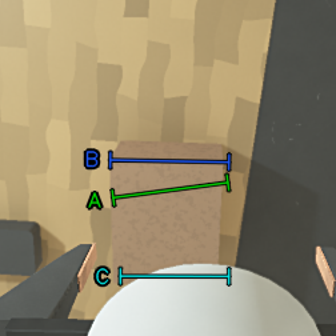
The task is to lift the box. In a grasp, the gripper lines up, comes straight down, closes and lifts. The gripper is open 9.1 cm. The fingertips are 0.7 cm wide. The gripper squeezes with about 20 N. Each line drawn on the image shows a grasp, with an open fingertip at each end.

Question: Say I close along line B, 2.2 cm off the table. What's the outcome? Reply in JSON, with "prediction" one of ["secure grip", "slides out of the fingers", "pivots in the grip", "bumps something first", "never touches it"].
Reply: {"prediction": "secure grip"}
